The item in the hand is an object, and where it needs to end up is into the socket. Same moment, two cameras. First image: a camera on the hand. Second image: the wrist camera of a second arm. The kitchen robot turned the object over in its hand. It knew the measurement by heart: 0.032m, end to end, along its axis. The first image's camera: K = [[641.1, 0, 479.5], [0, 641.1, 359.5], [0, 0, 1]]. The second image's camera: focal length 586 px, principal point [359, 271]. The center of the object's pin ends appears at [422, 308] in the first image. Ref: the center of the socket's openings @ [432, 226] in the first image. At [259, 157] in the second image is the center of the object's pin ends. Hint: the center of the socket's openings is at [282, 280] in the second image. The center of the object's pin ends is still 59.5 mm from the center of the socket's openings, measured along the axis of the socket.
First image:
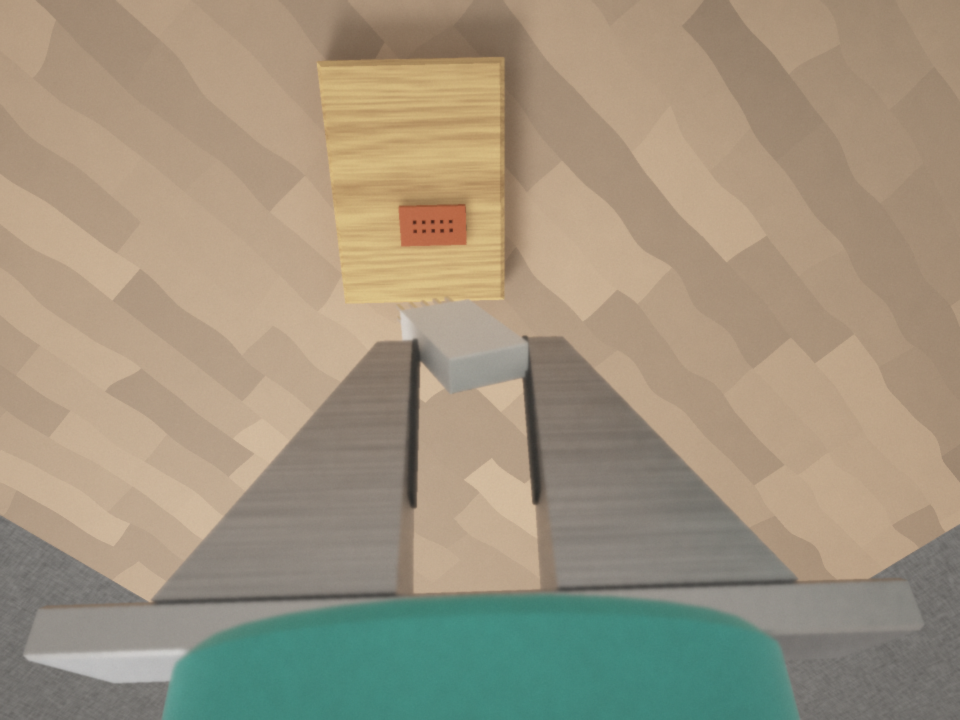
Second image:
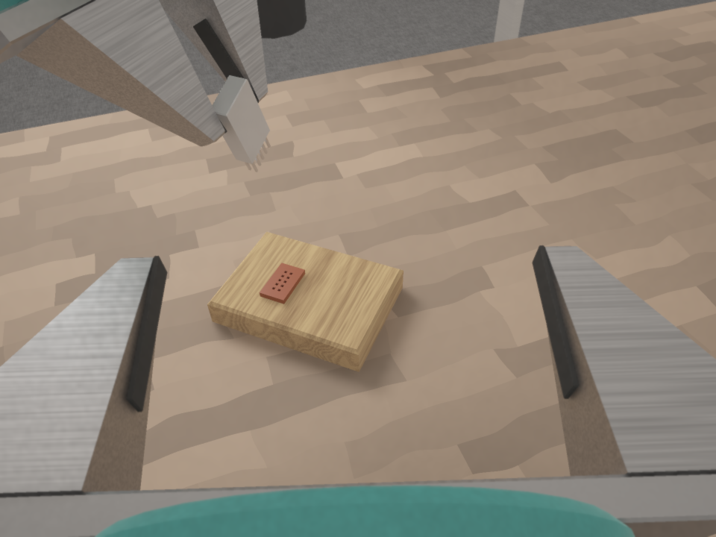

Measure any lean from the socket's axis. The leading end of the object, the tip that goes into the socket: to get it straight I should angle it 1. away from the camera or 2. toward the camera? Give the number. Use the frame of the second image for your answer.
2
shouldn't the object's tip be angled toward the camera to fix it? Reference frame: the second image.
yes
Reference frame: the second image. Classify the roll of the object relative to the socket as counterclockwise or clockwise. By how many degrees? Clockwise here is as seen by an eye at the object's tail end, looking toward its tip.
0.0°
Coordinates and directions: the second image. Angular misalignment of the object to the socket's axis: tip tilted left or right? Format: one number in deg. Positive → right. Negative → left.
+11.1
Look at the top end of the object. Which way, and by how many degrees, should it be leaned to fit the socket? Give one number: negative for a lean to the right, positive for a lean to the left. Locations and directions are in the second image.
-11.1°
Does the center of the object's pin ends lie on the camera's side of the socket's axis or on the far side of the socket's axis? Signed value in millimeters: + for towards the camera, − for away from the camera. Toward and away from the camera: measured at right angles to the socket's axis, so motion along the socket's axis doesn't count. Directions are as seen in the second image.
-0.4
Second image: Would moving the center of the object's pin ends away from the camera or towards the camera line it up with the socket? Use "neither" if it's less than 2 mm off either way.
neither
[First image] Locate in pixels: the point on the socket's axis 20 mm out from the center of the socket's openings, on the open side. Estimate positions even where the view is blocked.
[429, 246]
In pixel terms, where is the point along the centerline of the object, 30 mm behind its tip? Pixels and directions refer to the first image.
[484, 363]
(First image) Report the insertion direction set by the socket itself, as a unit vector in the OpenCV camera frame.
[-0.03, -0.44, 0.90]
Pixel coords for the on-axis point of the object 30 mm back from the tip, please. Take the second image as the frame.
[230, 99]
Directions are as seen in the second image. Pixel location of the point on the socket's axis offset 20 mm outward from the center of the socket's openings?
[276, 244]
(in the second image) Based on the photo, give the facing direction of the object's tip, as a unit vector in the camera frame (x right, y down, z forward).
[0.14, 0.39, 0.91]
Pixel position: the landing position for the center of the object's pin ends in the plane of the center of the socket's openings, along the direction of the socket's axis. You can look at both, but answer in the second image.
[279, 280]
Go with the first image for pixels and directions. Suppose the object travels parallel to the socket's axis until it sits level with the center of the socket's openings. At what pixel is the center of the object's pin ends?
[434, 230]
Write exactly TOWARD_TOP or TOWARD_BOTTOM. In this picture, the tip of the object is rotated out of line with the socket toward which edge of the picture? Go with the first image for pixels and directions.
TOWARD_BOTTOM
